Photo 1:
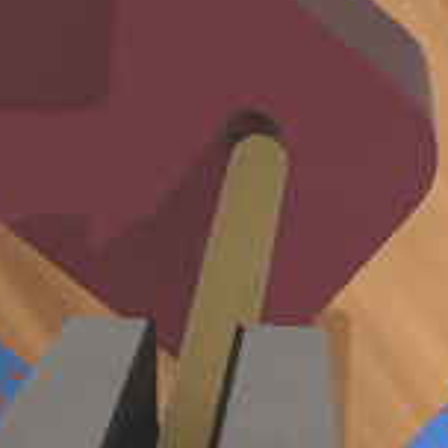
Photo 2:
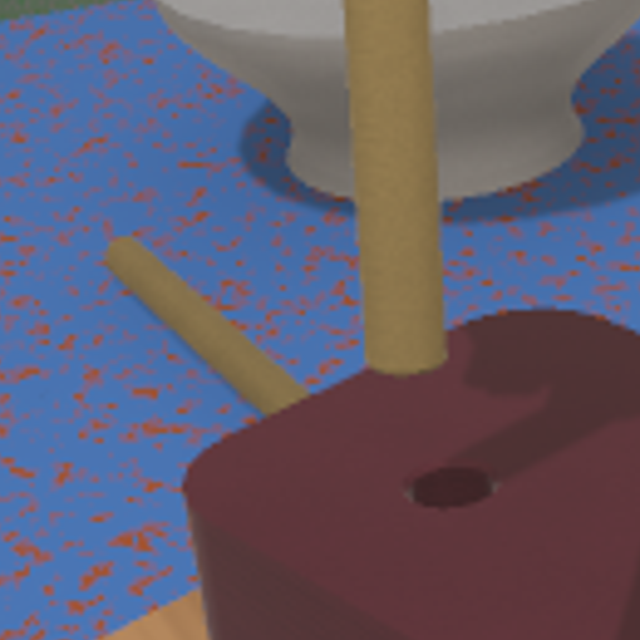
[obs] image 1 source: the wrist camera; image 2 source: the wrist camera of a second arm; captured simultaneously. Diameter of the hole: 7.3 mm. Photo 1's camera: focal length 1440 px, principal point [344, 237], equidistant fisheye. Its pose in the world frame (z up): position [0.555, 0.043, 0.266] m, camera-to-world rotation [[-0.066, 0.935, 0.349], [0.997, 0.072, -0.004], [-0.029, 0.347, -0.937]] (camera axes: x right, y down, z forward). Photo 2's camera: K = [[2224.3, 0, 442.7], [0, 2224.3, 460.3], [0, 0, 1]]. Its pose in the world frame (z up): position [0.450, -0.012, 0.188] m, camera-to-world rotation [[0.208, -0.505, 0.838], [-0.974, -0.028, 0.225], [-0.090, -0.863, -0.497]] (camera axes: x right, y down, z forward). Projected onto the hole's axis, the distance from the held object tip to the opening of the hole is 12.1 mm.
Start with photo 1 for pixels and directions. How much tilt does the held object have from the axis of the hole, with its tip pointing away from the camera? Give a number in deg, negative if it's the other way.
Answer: -9
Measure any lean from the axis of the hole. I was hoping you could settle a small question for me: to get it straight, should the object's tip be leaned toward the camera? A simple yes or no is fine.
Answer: No
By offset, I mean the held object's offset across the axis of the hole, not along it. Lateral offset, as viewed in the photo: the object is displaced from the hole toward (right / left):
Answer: Right
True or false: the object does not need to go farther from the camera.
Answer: False
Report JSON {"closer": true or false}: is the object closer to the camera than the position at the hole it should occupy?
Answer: {"closer": true}
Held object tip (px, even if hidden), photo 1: [259, 159]
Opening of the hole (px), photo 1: [249, 140]
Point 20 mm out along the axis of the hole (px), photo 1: [232, 191]
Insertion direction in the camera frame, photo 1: [0.03, -0.35, 0.94]
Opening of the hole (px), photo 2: [450, 482]
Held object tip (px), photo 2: [406, 364]
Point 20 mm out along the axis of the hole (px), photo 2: [428, 268]
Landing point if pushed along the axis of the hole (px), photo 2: [420, 490]
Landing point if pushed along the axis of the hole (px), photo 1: [267, 130]
